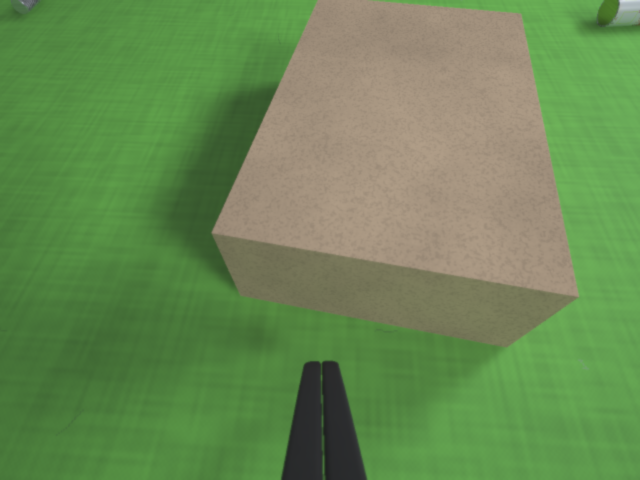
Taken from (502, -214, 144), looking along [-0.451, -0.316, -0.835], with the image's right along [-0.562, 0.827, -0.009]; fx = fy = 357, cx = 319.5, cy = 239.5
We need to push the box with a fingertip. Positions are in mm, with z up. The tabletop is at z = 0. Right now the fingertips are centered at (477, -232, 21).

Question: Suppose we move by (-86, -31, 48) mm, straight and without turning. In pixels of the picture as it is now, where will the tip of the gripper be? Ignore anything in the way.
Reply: (382, 78)

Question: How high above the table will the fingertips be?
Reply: 69 mm

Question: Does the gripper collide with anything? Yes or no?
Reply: Yes
